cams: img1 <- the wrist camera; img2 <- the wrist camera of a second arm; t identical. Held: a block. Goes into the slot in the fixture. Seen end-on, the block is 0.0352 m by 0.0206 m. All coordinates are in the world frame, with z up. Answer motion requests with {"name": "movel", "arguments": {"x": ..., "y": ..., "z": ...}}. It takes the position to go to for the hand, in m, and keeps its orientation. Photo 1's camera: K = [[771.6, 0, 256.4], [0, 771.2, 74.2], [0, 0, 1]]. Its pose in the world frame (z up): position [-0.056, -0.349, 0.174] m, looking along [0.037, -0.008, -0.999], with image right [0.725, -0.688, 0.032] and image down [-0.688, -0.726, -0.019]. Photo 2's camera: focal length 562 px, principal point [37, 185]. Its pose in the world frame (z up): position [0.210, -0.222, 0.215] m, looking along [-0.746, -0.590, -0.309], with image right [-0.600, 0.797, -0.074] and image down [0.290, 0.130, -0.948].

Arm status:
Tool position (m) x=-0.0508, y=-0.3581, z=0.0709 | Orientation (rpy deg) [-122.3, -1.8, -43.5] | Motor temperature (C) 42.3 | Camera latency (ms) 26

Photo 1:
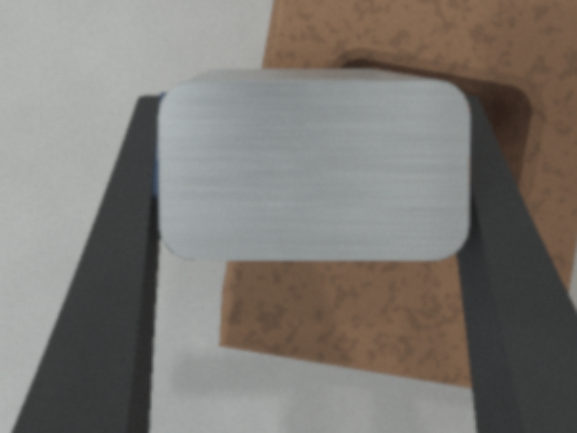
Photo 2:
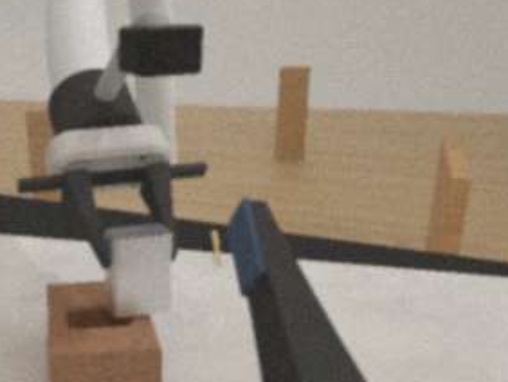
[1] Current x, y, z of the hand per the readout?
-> x=-0.0508, y=-0.3581, z=0.0709
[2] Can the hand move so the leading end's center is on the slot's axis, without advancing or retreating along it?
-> {"name": "movel", "arguments": {"x": -0.0337, "y": -0.3755, "z": 0.0709}}
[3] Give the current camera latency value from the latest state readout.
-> 26 ms
